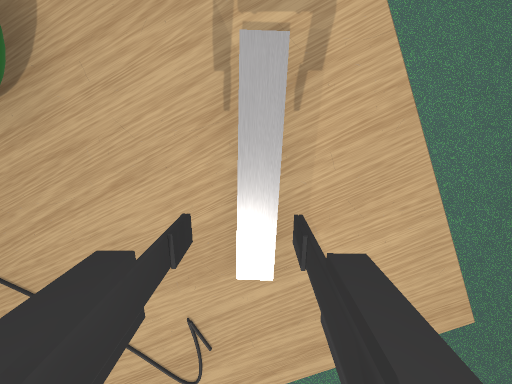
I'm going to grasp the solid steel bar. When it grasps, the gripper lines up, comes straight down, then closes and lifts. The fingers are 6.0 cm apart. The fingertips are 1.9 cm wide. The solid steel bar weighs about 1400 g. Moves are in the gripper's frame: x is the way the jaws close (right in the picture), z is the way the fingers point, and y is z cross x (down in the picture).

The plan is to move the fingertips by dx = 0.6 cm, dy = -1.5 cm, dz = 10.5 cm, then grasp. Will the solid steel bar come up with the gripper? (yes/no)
yes

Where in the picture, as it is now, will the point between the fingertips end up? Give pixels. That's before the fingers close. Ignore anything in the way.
[255, 172]
